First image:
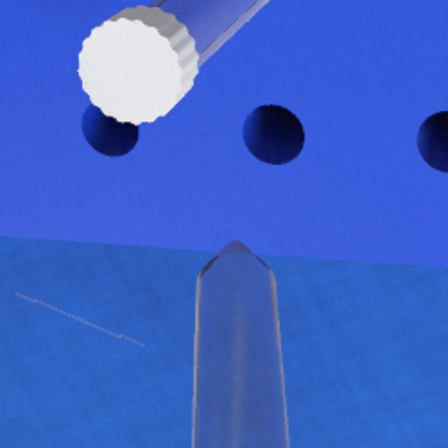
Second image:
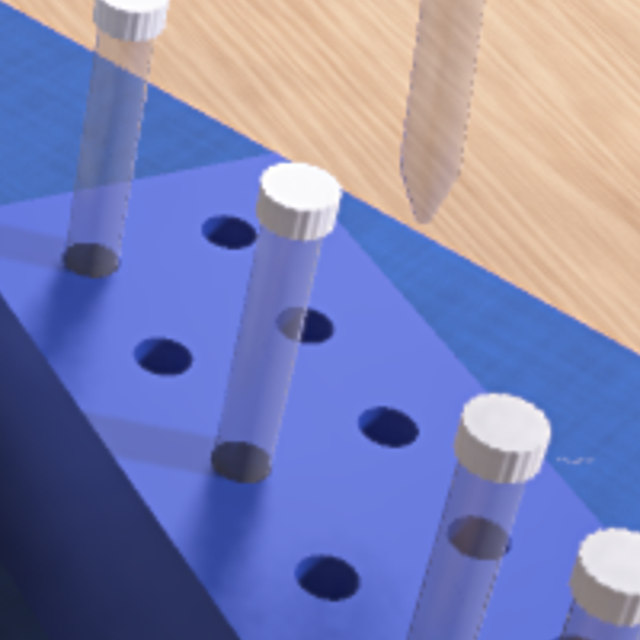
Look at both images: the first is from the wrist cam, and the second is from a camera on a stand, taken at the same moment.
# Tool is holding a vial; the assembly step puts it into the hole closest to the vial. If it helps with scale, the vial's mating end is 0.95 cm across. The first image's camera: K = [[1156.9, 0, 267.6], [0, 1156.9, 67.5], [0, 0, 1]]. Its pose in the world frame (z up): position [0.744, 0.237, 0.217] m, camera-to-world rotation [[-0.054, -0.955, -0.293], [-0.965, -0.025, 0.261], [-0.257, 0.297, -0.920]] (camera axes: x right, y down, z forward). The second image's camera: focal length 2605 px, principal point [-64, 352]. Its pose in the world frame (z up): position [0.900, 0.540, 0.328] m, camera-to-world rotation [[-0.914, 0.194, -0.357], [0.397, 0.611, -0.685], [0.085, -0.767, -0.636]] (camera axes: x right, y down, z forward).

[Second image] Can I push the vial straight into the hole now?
Not yet. Swing the vial's rear end 6.2° right and 16.9° closer to the camera, pivoting on its leading end. Shift the vial 3 mm right and 4 mm closer to the camera. Then slide it straight in.
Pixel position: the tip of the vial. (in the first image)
[235, 248]
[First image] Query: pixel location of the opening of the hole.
[273, 134]
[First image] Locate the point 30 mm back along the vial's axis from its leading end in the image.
[239, 404]
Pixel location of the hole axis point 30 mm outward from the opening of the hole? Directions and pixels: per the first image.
[216, 213]
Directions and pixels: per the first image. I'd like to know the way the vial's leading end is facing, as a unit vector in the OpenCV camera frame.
[-0.04, -0.39, 0.92]
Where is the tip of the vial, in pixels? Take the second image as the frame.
[422, 221]
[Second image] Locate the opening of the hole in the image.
[388, 427]
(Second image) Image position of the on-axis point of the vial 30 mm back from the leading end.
[448, 34]
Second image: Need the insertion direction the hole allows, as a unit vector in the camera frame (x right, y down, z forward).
[-0.09, 0.77, 0.64]
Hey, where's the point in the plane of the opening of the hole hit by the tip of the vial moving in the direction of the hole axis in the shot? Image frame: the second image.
[375, 407]
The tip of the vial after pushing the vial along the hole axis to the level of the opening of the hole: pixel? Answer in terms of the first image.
[304, 139]
